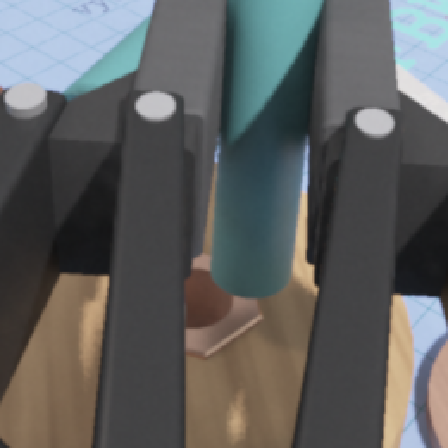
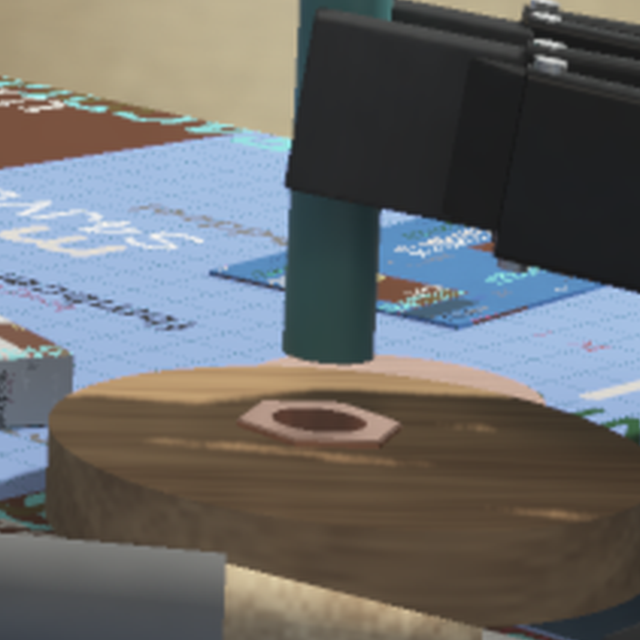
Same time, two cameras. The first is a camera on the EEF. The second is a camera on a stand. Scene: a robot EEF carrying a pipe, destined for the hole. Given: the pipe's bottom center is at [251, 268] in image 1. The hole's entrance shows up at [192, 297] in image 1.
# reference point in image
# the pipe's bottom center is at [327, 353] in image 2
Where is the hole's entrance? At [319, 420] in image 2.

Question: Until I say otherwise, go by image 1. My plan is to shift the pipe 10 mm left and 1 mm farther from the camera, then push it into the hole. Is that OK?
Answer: Yes. It's already straight, so go ahead.

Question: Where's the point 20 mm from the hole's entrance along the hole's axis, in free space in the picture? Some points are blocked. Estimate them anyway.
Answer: [197, 205]

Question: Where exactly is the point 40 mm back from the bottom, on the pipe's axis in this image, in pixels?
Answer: [269, 65]

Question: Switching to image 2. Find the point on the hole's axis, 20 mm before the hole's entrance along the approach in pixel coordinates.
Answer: [325, 288]

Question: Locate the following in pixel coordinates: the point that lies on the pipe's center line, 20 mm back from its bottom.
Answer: [334, 223]

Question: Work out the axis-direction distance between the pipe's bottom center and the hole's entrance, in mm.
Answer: 8 mm

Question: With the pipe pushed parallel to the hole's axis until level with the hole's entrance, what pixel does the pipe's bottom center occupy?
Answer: [325, 404]

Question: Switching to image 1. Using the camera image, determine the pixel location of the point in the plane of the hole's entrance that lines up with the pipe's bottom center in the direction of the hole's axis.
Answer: [248, 303]
